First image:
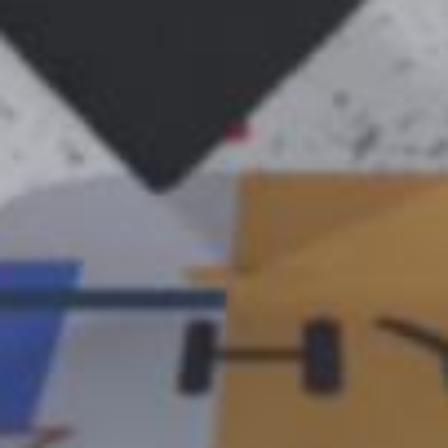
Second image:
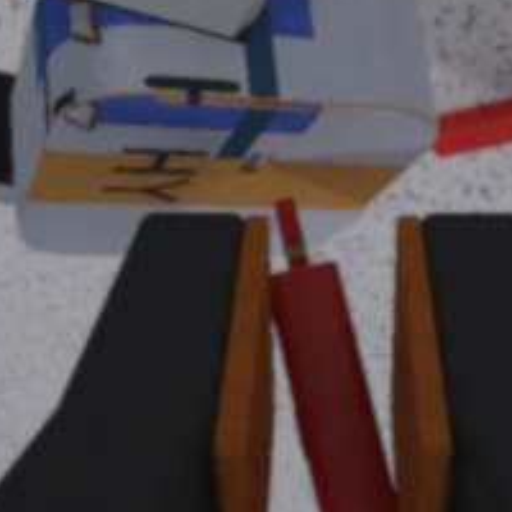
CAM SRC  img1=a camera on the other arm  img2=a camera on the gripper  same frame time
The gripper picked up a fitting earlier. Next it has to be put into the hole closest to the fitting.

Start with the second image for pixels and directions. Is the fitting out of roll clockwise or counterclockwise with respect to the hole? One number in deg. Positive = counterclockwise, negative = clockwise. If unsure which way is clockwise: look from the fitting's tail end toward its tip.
22
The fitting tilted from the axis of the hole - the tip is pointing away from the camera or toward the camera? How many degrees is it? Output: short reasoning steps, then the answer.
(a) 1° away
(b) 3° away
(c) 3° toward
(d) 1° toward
Tip at (284,205)
20 mm back along its center line: (332,405)
If it were straight, that would be at (306,408)
The difference has a component of 1.8 px away from the camera
At about 1.77 px/mm, that's 1.8 / 1.77 = 1.0 mm
Its tail end leans asin(1.0 / 20) = 3° that way, so its tip points toward the camera
Answer: c
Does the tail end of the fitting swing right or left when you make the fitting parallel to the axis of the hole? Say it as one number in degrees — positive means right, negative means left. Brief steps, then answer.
Tip at (284,205)
20 mm back along its center line: (332,405)
If it were straight, that would be at (306,408)
The difference has a component of 26.3 px right
At about 10.79 px/mm, that's 26.3 / 10.79 = 2.4 mm
Its tail end leans asin(2.4 / 20) = 7° that way, so its tip points left
Answer: -7
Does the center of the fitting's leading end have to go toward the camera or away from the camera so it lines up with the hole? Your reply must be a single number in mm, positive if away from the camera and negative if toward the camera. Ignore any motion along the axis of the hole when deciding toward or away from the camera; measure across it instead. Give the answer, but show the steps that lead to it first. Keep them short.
The second image: tip at (284,205), hole at (255,163)
The first image: tip at (196,141), hole at (248,276)
Let g be the gap along the axis, d the offset away from the second image's camera, and s the offset to the right in the second image
s ≈ 2.3 mm
In the second image it looks 4.4 mm out along the axis: 0.92 g + 0.38 d = 4.4
In the first image it looks -2.2 mm across the axis (right is positive): 0.94 d - 0.34 s = -2.2
Solving: g = 5.4 mm, d = -1.5 mm
Answer: 1.5
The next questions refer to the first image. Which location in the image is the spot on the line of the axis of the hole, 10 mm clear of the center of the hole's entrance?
(248,41)
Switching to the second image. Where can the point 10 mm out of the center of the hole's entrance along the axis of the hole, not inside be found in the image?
(266,258)
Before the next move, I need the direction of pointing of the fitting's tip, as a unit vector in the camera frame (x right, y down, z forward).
[-0.24, -0.95, 0.22]
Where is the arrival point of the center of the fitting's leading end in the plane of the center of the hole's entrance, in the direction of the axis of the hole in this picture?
(278,154)
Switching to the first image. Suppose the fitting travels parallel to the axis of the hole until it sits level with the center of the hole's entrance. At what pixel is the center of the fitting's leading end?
(197,264)
